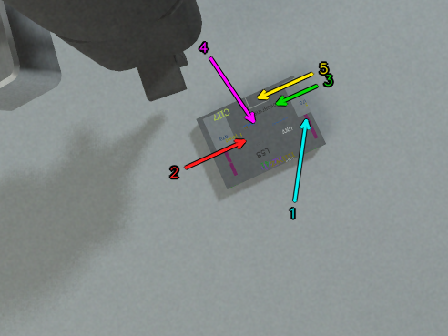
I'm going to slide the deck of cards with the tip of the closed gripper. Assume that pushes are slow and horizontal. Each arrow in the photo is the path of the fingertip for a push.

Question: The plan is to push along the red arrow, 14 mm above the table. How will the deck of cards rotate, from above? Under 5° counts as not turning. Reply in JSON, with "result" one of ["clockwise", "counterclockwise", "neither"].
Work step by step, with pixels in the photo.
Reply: The push goes from [185, 167] to [243, 141].
In the photo, it goes mostly right.
The center of mass is at [260, 132].
The push's line passes through the center of mass.
Pushing right, through the center of mass, slides it with almost no turn.
Answer: {"result": "neither"}
